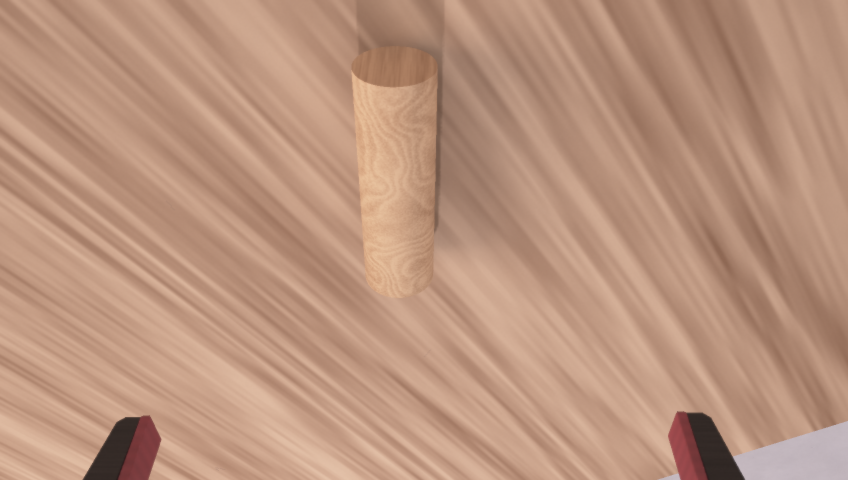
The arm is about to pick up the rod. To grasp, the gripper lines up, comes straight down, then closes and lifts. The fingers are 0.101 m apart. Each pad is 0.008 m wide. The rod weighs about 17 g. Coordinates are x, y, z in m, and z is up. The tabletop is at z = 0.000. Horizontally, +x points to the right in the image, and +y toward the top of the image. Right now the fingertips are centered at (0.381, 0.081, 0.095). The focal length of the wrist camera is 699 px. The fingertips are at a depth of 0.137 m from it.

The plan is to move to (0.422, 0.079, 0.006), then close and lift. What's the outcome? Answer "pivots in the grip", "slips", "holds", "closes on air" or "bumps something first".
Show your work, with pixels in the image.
Open fingertips: (386, 169) and (732, 163)
Their height above the table: 0.006 m
Way in: a finger hits the rod at (383, 211).
Answer: bumps something first

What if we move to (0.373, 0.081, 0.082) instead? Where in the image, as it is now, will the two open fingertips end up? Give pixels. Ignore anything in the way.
(141, 372) and (620, 367)

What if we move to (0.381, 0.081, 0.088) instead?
(168, 396) and (660, 392)

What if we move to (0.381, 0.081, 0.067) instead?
(193, 320) and (639, 315)

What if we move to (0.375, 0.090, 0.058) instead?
(171, 263) and (614, 258)
